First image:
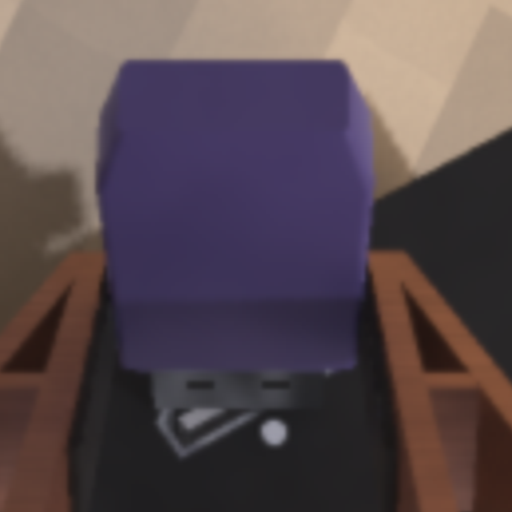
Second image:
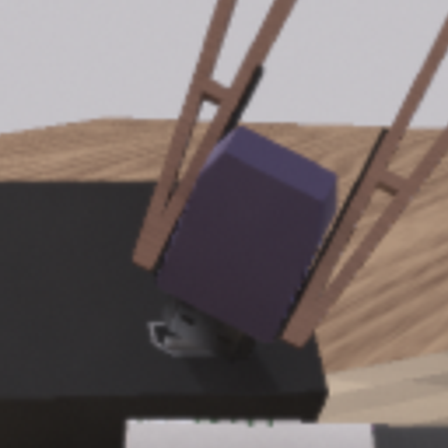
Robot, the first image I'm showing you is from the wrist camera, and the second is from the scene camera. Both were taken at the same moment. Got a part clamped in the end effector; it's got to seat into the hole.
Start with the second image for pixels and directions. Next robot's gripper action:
Tilt the part's rear end 2.1° left, pivoting on its tip. Turn it 33.5° counterclockwise, as seen from its rear end. Then slide it straight in.
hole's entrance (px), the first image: (239, 387)
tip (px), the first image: (238, 385)
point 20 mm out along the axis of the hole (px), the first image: (246, 258)
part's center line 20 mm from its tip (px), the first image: (236, 260)
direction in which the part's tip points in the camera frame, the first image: [0.00, 0.53, 0.85]
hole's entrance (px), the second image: (203, 337)
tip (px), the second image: (204, 336)
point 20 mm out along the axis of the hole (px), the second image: (234, 254)
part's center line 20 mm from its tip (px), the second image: (241, 253)
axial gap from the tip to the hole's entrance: 0.04 cm
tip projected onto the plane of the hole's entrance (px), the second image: (204, 338)
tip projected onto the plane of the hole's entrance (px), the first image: (238, 388)
